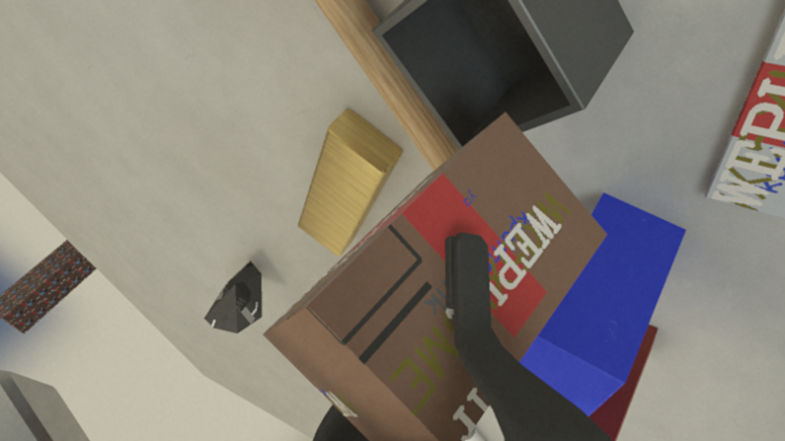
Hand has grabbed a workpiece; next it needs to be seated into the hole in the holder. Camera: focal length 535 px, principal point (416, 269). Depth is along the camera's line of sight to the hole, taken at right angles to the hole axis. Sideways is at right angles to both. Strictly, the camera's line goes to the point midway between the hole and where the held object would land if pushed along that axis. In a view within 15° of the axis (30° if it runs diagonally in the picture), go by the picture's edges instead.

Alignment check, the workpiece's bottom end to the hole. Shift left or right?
left
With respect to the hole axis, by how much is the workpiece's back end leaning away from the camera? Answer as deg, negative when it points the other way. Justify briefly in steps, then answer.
If it were straight, the workpiece would be seen about 50° from end-on
It's seen about 49° from end-on
Its back end leans 50 - 49 = 1° closer to the camera, so its tip points farther from the camera
=> -1
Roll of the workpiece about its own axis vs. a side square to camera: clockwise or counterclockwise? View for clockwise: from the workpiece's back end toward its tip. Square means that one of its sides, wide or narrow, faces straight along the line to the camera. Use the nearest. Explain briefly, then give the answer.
Across its tip, its midline runs from (462, 147) to (554, 254)
Square to the camera, that would run from (455, 155) to (564, 248)
So it's rolled about 13° clockwise
=> clockwise
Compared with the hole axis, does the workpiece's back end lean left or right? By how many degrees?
left, 6°
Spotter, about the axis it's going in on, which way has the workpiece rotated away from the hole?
Counterclockwise
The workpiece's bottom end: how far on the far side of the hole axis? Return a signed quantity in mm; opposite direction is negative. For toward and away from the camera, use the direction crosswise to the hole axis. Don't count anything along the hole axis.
12.6
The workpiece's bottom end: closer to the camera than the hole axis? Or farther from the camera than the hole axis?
farther
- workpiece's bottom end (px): (509, 201)
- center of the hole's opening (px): (470, 68)
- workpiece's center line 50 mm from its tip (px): (392, 335)
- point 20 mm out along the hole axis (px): (431, 113)
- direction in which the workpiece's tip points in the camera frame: [0.59, -0.64, 0.48]
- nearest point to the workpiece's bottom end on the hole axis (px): (438, 104)
